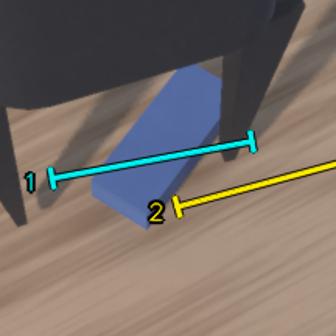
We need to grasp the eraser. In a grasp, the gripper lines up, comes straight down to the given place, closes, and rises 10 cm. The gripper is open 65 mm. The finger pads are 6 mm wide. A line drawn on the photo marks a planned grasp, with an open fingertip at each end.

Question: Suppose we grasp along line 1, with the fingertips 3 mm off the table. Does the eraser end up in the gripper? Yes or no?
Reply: Yes
